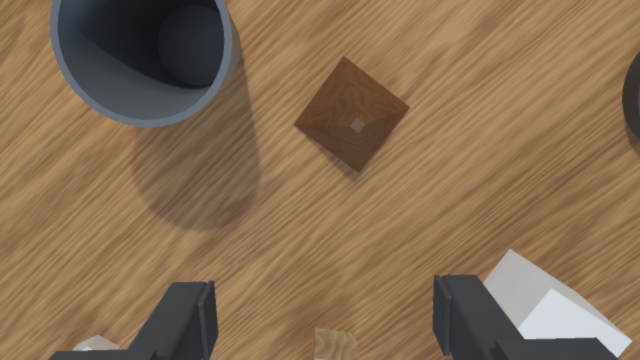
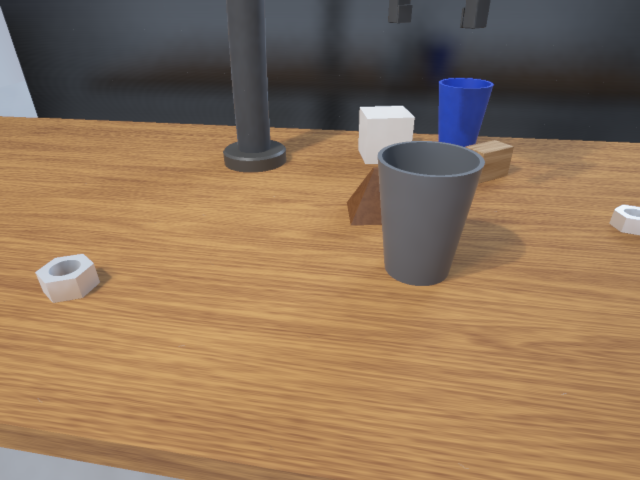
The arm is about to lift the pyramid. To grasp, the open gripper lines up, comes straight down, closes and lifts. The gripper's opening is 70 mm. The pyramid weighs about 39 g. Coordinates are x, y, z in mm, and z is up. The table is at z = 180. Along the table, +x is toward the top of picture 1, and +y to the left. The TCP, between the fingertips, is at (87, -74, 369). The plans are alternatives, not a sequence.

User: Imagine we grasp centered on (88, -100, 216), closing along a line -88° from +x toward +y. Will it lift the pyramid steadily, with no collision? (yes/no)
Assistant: no

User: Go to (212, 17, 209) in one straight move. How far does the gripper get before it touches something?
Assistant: About 157 mm

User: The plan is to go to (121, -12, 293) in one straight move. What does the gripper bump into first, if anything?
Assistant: Nothing

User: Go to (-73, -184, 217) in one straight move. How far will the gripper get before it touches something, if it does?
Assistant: About 203 mm
